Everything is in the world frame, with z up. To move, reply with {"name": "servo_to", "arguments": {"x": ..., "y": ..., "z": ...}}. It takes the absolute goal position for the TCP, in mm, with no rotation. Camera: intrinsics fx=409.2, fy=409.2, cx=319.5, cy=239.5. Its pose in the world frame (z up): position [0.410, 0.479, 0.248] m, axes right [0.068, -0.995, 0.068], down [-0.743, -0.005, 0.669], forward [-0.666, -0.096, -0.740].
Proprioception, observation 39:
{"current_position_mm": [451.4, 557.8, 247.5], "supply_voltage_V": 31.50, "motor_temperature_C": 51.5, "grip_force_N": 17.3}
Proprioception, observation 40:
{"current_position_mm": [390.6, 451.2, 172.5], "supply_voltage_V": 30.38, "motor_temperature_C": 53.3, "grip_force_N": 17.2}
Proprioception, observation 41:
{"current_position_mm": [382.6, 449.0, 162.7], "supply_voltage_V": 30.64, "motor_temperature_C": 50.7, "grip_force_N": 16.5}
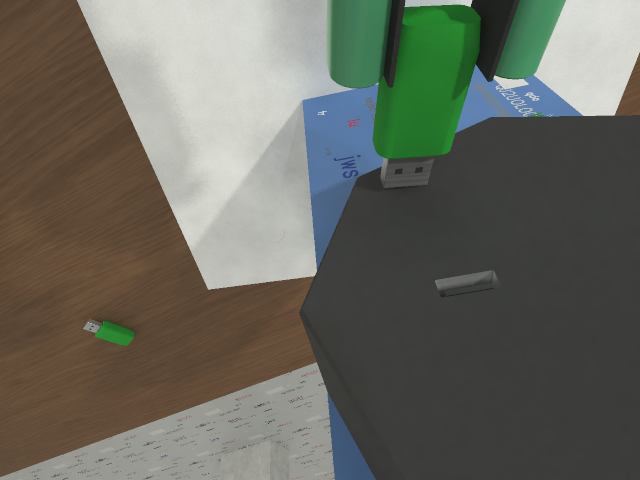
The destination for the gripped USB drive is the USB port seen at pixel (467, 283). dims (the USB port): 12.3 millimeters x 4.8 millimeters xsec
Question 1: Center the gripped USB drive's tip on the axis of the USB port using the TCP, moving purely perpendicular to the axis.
{"name": "servo_to", "arguments": {"x": 383.9, "y": 444.1, "z": 199.7}}

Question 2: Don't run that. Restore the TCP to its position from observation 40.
{"name": "servo_to", "arguments": {"x": 390.6, "y": 451.2, "z": 172.5}}
